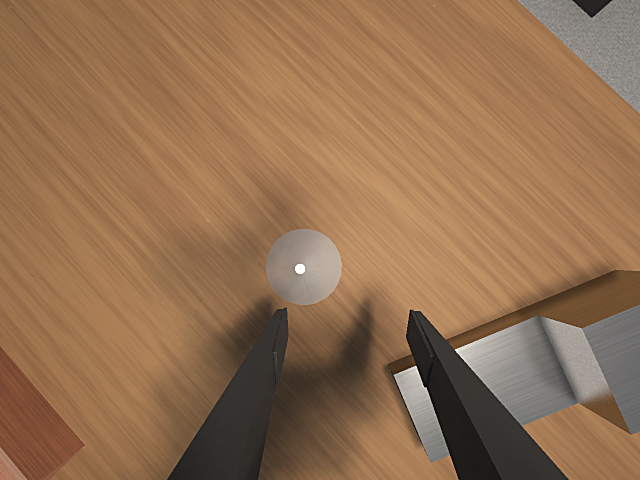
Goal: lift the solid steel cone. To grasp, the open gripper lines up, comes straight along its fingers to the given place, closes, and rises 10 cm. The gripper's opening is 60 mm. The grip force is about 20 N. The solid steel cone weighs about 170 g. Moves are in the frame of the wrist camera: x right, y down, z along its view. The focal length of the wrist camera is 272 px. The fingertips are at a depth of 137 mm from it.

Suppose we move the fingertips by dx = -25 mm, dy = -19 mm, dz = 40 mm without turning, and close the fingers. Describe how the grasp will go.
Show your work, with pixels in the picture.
Open fingertips: [257, 274] and [349, 274]
Their height above the table: 16 mm
Way in: clear.
The fingers overlap it by 8 mm from their tips.
They meet a corner or a slope.
That's too steep for friction to hold.
Answer: It slips out of the fingers as they lift.
